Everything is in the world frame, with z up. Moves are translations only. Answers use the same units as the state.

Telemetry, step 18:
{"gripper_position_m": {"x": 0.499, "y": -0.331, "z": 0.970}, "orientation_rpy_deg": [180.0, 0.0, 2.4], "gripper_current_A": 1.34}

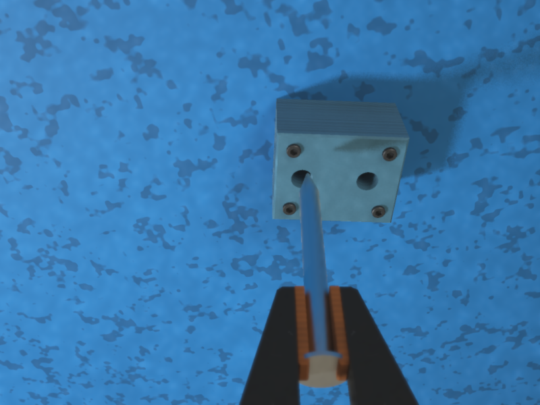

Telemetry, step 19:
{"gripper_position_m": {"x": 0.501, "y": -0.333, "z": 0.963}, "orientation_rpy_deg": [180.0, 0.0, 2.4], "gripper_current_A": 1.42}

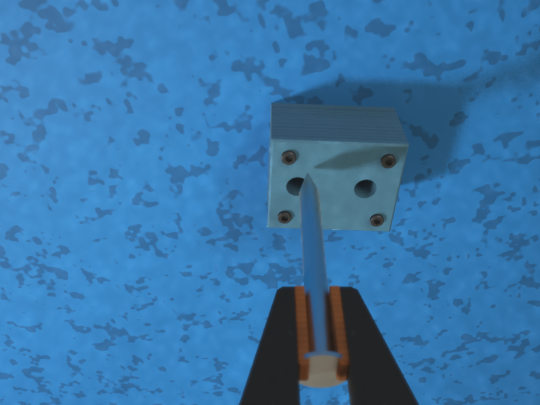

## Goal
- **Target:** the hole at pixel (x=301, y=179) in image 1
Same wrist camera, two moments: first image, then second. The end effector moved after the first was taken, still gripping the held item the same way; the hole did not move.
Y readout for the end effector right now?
-0.333

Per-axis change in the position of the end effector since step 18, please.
{"x": 0.002, "y": -0.002, "z": -0.007}
